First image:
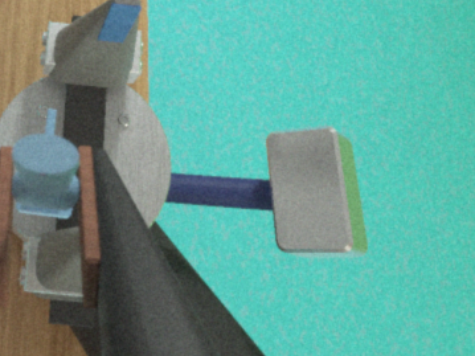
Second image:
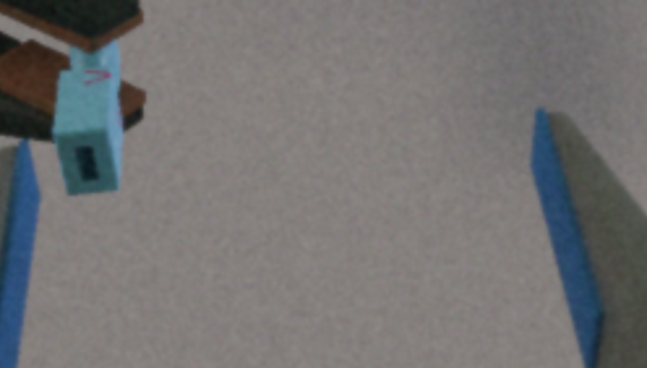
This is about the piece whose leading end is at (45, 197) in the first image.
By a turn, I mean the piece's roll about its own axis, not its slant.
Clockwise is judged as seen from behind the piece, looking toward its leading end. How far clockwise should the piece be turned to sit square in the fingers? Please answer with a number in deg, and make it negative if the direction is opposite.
-7
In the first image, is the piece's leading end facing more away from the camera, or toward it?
away
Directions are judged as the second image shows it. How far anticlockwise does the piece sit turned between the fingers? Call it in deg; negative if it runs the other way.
7
